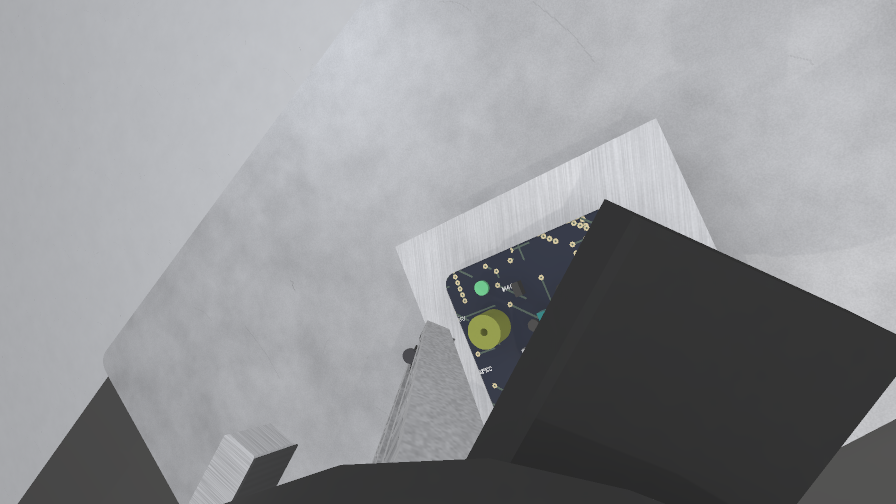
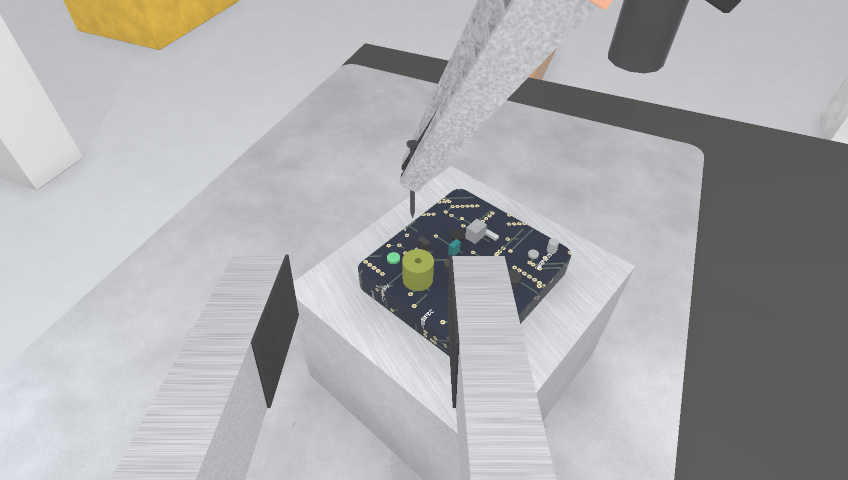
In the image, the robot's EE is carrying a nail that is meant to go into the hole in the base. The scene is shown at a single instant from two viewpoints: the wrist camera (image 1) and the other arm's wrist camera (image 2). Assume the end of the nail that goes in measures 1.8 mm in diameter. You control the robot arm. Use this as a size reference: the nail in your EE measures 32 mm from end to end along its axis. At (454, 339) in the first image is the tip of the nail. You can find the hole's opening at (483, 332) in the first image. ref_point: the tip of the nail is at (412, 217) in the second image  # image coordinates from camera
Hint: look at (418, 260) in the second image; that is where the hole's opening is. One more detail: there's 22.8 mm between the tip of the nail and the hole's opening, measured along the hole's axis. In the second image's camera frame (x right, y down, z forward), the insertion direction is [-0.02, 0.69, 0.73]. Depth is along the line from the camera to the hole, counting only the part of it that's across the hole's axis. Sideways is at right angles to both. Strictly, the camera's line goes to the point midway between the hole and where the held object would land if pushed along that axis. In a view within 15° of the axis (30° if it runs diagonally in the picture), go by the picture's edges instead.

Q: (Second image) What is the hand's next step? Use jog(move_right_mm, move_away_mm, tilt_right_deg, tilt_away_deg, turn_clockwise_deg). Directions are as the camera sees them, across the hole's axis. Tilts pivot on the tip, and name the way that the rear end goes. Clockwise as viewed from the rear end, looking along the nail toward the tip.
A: jog(2.3, -1.8, 0, -6, 0)
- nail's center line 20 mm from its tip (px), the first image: (429, 348)
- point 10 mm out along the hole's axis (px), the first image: (473, 338)
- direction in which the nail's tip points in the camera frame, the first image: [0.37, 0.02, 0.93]
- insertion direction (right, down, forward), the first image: [0.41, -0.07, 0.91]
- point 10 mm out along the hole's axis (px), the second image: (418, 244)
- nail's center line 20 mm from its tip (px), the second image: (412, 173)
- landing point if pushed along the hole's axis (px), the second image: (412, 257)
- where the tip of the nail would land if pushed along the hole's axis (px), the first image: (480, 324)
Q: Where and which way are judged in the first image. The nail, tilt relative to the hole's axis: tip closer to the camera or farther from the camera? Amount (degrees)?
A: 5° farther
